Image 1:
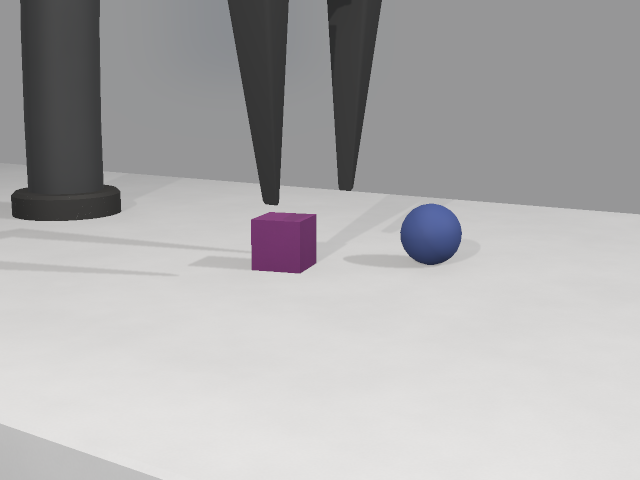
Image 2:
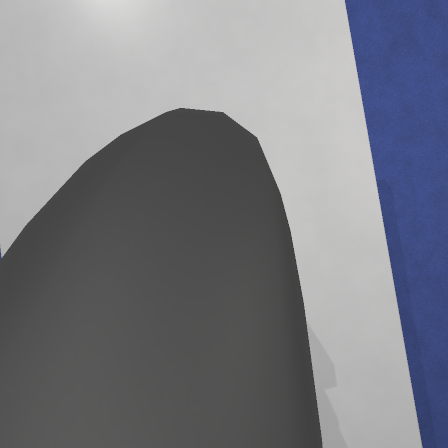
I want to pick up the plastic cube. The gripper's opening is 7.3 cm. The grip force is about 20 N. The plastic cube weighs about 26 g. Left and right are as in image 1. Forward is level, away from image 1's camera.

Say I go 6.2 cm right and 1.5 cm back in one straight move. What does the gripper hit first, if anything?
Nothing
